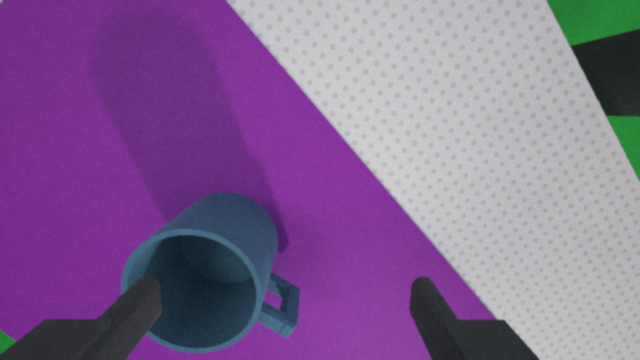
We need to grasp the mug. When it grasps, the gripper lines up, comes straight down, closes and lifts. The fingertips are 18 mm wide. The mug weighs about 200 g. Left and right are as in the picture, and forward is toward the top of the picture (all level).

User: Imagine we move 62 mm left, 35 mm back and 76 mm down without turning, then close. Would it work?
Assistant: Yes.
